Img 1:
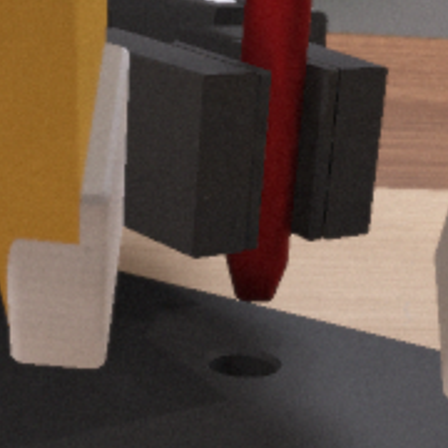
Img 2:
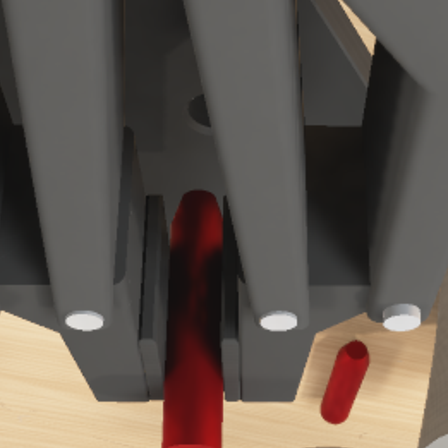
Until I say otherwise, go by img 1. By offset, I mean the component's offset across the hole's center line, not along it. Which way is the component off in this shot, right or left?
It's off to the right.
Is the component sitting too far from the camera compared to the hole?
No
